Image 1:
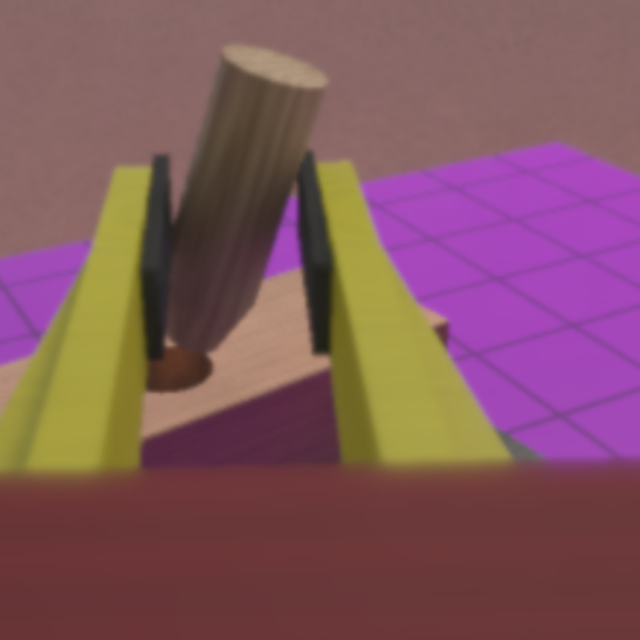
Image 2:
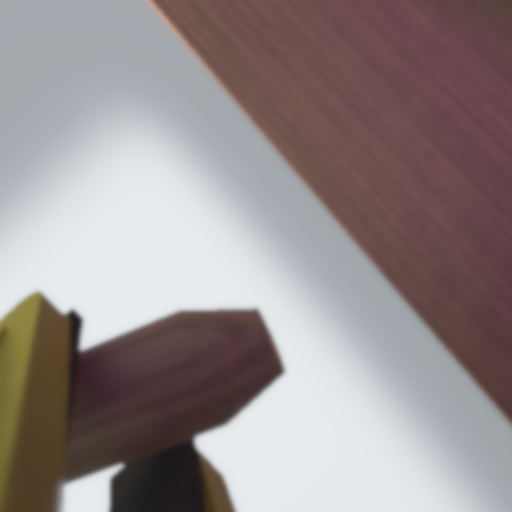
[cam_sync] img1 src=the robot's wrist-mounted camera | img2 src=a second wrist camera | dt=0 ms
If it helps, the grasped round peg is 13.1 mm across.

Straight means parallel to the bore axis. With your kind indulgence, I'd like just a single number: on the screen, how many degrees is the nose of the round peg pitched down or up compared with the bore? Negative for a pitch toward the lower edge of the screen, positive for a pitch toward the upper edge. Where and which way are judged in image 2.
-16°
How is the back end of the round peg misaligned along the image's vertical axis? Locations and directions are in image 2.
Tilted up
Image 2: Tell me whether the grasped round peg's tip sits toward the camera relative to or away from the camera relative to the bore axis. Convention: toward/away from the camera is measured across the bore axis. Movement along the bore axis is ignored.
toward
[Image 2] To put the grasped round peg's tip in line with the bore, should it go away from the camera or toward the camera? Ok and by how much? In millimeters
away, 14.6 mm
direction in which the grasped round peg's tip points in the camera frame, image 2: [0.88, -0.41, -0.23]
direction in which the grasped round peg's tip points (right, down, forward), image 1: [-0.27, 0.85, 0.46]
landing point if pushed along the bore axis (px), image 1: (196, 419)
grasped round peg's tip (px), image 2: (272, 339)
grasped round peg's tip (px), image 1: (192, 338)
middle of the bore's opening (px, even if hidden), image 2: (371, 249)
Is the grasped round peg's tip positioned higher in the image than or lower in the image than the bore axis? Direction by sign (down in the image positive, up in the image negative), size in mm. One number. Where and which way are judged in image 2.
+1.2
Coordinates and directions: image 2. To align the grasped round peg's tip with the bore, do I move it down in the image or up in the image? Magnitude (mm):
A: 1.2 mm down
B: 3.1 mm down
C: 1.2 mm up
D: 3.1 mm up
C
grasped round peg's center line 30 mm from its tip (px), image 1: (255, 130)
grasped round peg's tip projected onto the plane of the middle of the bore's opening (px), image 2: (371, 263)
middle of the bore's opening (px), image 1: (167, 368)
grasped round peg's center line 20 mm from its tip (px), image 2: (100, 406)
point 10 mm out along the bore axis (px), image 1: (163, 309)
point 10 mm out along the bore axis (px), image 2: (303, 301)
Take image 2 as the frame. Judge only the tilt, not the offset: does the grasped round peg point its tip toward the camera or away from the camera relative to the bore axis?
away
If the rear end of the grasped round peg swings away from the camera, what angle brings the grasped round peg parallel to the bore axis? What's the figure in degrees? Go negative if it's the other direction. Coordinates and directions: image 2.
+7
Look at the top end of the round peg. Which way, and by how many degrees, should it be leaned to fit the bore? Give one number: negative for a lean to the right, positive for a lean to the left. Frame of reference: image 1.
+17°
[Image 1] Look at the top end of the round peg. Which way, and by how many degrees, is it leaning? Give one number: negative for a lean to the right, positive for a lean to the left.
-17°
